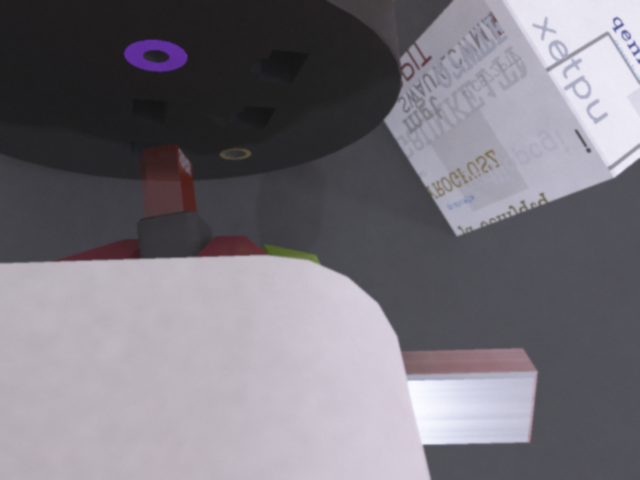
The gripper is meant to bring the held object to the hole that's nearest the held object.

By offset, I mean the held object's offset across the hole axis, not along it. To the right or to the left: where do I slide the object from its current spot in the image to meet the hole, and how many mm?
To the left, 3.5 mm
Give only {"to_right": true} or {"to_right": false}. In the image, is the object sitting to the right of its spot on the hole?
{"to_right": true}
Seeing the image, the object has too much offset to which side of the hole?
The right
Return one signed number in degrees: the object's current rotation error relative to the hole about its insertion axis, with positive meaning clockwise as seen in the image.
-21.3
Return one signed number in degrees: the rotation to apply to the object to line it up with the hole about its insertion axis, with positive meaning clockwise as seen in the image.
21.3
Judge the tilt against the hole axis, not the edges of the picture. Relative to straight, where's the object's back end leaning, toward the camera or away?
It's leaning toward the camera.
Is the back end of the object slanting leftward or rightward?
It slants rightward.
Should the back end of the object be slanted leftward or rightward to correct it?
It should be slanted leftward.
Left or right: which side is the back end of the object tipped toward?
Right
